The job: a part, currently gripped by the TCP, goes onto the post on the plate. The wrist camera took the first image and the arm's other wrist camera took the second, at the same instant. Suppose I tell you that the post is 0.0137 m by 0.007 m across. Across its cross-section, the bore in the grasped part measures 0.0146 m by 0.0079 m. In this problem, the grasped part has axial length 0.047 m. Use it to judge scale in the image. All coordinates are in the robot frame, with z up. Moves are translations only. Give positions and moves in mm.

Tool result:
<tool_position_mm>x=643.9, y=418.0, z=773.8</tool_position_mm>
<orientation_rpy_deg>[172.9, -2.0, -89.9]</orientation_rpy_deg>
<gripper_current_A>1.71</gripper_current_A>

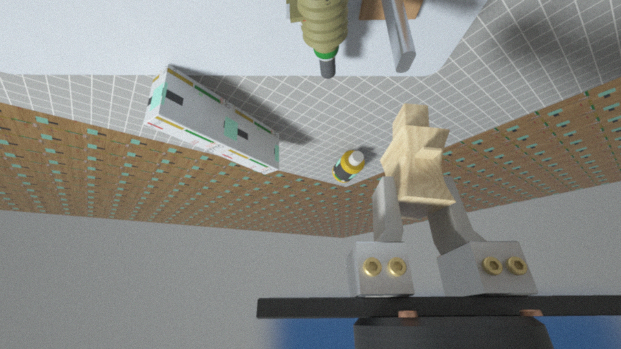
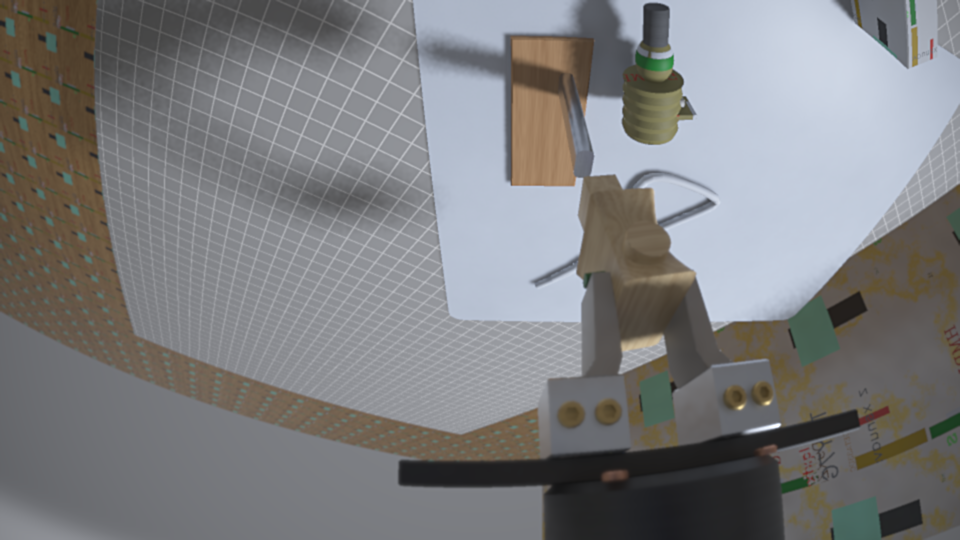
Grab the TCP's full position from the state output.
x=643.9, y=418.0, z=773.8

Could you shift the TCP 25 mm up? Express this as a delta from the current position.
x=0.0, y=0.0, z=25.0

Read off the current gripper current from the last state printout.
1.71 A

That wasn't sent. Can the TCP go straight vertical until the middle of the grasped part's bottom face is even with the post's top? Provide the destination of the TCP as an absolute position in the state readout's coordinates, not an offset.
x=643.9, y=418.0, z=749.0
